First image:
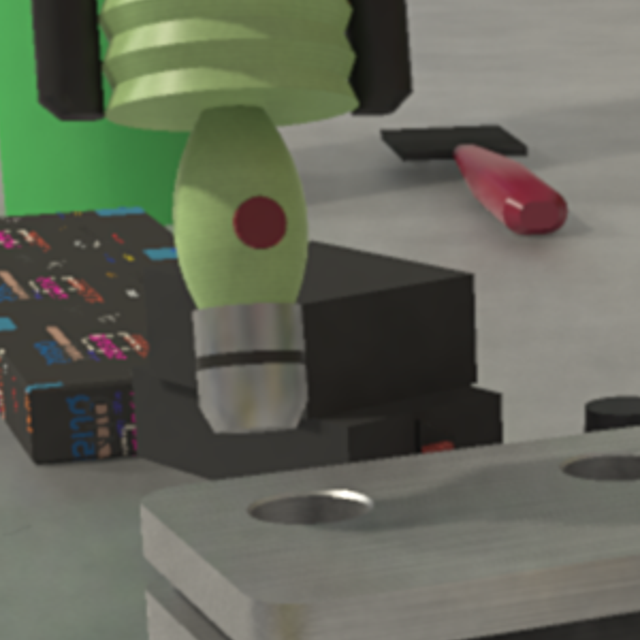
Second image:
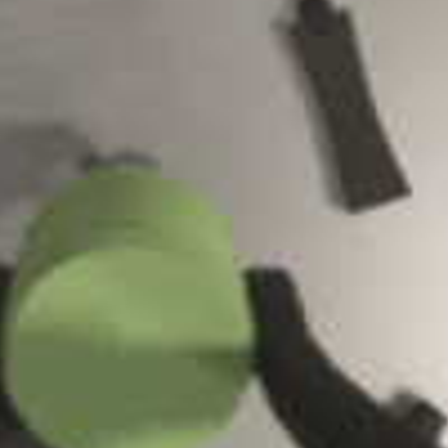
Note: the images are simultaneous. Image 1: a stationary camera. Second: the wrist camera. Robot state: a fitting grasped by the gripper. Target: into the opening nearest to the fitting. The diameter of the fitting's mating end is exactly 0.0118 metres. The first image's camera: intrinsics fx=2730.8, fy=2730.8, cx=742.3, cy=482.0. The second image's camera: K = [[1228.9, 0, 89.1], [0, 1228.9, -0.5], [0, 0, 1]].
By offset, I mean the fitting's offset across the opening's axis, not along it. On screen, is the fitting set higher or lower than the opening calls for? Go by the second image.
higher
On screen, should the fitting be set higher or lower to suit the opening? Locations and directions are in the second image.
lower
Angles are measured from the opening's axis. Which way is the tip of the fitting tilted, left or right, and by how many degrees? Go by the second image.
Right, 2 degrees
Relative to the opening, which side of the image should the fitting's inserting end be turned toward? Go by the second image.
Left
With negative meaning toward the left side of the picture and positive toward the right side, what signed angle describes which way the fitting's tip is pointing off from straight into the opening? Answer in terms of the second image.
+2°
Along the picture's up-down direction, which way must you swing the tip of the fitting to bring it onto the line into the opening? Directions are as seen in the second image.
Downward
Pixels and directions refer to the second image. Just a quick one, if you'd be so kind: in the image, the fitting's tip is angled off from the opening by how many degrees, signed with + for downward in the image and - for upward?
-17°
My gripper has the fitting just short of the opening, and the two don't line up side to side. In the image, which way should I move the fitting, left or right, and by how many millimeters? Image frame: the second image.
Left, 6.3 mm
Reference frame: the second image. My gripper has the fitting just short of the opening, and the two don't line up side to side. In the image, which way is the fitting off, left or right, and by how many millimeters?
Right, 6.3 mm
